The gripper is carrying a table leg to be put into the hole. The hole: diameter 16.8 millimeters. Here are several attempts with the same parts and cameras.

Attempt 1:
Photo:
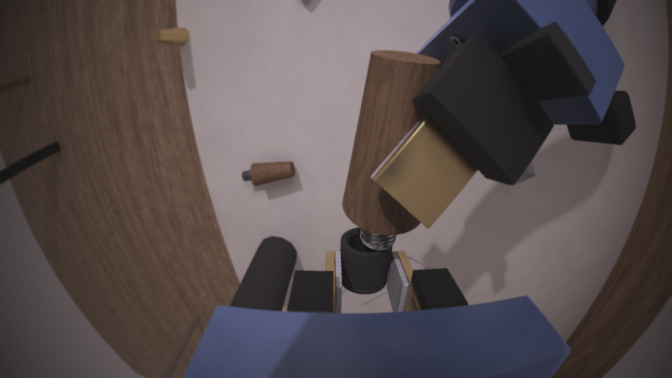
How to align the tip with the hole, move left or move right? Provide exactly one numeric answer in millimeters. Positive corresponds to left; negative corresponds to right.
4.6

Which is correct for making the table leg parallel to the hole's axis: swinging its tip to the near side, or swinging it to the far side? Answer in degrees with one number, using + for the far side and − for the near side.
-14

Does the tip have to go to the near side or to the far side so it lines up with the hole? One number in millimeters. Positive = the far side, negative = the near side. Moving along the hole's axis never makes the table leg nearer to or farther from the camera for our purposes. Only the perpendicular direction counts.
2.2

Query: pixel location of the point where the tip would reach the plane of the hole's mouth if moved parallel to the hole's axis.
(377, 243)

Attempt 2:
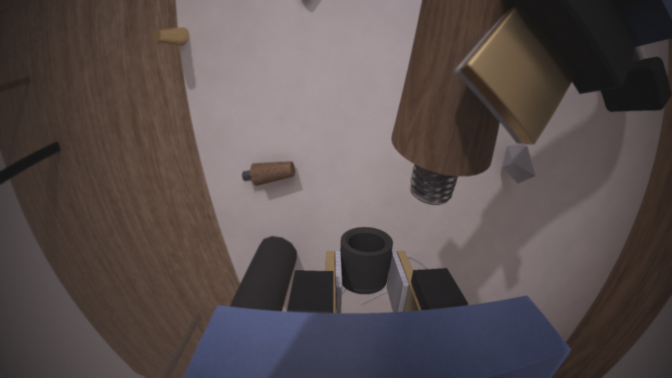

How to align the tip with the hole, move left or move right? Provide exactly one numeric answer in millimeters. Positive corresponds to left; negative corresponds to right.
22.5

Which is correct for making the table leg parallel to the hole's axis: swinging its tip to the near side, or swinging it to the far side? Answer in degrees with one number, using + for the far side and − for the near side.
-17

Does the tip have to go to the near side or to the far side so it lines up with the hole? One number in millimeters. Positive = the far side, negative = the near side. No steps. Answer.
13.9

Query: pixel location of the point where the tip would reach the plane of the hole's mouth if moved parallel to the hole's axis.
(416, 264)

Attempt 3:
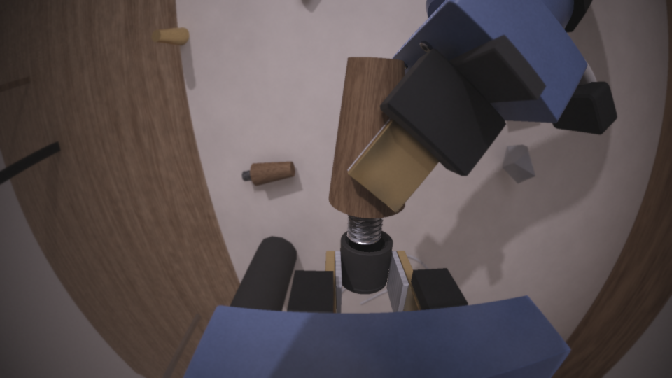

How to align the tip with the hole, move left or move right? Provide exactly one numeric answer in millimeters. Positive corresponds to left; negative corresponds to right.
-1.5

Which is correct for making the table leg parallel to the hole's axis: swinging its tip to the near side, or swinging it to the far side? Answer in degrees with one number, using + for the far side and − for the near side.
-1

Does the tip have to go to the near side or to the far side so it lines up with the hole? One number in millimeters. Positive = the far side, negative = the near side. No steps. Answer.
-2.0

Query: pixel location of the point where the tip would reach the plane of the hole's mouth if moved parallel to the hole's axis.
(363, 237)

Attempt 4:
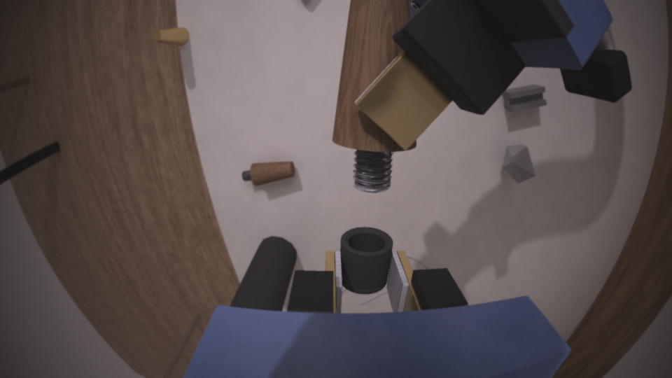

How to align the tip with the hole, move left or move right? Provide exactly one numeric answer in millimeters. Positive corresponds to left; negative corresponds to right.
0.0

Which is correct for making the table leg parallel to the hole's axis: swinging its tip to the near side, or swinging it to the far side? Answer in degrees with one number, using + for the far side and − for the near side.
0

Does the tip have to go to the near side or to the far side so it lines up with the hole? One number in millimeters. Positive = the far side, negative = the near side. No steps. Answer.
0.0

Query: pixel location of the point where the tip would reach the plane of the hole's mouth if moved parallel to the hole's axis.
(367, 239)

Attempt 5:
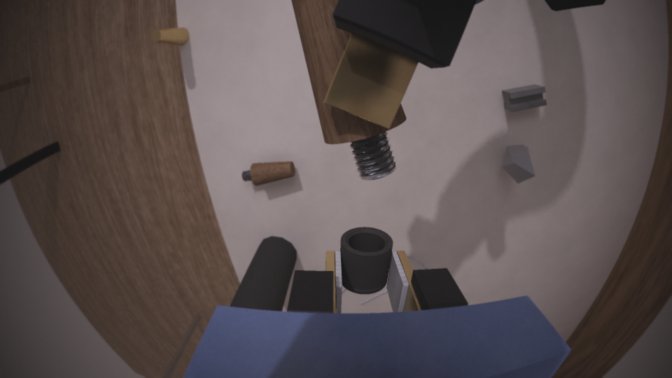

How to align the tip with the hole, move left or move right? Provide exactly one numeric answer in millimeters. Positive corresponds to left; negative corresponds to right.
2.3

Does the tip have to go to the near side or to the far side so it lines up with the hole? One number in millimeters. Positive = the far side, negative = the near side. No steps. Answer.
-0.6

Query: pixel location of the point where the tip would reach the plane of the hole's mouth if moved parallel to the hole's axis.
(372, 239)

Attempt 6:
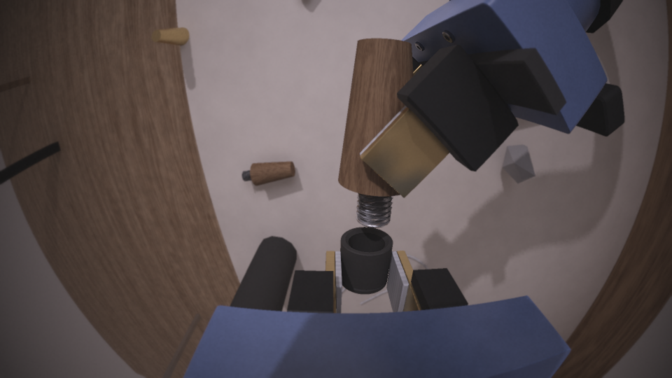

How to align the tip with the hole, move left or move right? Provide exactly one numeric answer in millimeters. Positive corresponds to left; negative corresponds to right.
1.9

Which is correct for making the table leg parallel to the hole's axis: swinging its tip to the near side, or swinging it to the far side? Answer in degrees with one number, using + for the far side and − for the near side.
0

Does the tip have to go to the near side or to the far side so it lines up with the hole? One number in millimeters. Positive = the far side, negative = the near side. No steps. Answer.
-4.6

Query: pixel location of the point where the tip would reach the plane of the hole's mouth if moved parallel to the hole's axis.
(371, 234)

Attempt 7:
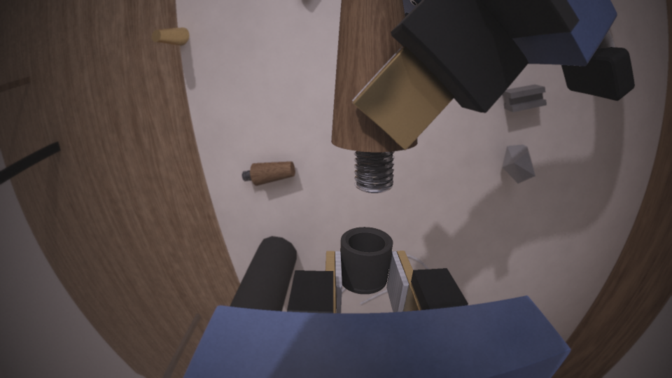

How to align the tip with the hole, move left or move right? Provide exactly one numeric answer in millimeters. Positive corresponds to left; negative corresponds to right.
1.0

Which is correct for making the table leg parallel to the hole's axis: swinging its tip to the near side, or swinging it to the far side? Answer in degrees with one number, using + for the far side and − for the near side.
-2

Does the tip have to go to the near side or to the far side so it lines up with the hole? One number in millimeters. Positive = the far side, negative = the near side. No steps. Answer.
2.0

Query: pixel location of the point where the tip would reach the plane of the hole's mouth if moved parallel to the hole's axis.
(369, 242)

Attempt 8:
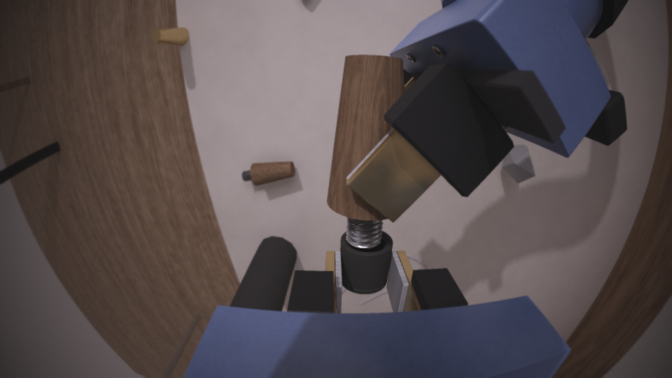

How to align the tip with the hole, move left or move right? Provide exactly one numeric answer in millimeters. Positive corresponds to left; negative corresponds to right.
-1.5

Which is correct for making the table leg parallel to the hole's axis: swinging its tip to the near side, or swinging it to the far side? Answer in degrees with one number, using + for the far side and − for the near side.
0

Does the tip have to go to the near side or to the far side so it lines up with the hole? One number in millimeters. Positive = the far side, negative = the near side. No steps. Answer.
1.7

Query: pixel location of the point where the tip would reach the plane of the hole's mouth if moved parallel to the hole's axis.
(363, 241)
